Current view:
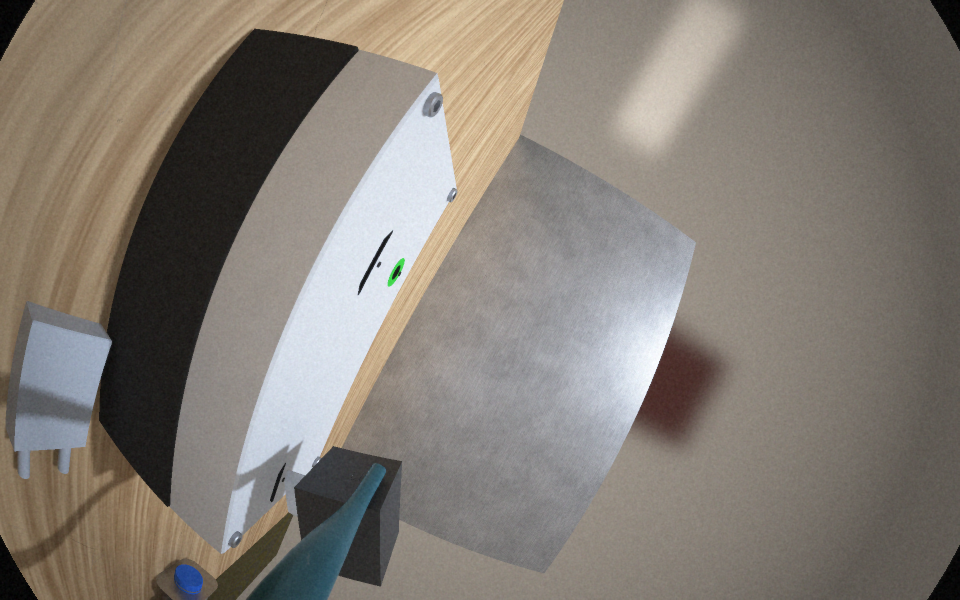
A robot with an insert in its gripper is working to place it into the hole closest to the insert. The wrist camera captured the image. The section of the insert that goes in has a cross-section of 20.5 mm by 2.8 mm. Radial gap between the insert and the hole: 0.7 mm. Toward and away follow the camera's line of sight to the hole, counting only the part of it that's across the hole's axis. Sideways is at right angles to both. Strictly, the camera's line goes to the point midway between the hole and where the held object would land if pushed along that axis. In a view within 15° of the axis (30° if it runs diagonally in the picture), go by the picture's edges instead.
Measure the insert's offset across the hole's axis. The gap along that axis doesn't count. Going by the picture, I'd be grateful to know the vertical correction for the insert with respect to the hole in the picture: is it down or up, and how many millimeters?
Up, 0.6 mm
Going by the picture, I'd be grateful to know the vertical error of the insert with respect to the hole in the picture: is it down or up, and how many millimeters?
Down, 0.6 mm
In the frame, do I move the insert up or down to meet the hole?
up
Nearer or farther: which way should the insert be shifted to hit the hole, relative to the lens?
Farther
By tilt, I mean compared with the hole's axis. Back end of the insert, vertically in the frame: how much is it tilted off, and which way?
15°, up
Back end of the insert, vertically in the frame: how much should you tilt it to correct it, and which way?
15°, down
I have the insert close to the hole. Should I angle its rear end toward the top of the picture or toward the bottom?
Bottom
